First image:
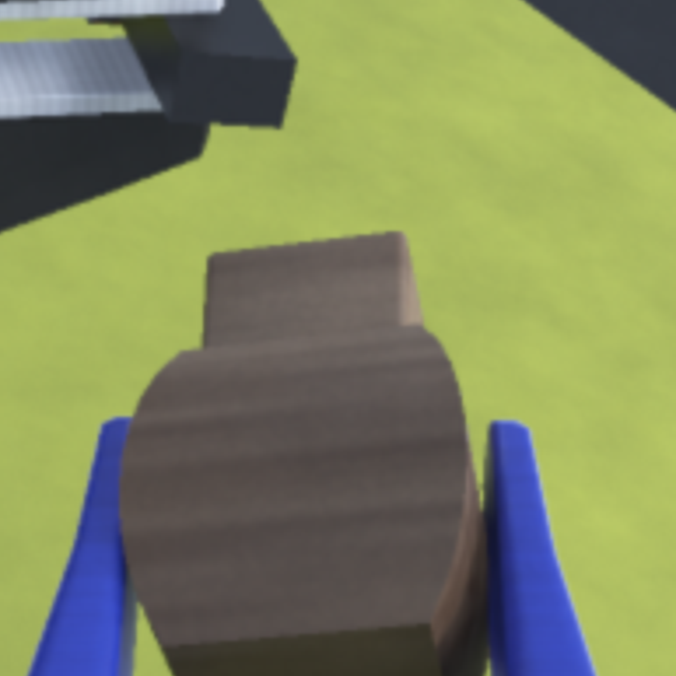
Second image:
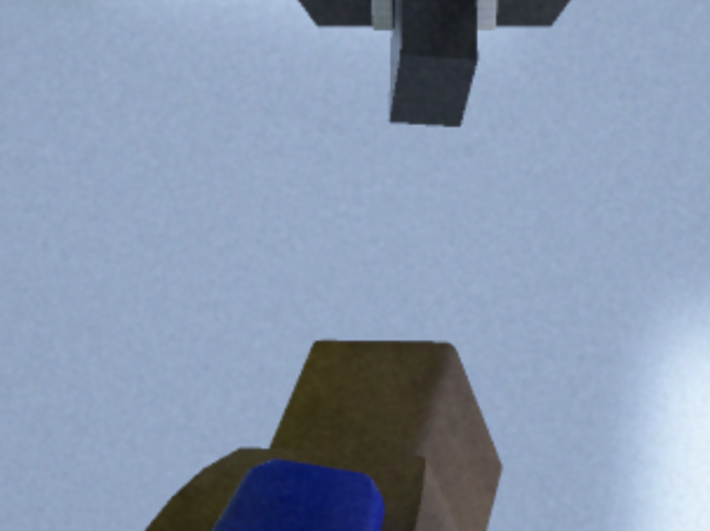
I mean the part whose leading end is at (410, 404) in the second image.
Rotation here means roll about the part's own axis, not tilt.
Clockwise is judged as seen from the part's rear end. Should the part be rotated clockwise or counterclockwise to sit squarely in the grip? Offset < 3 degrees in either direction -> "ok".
clockwise
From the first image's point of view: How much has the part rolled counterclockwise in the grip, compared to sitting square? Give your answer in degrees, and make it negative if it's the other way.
10
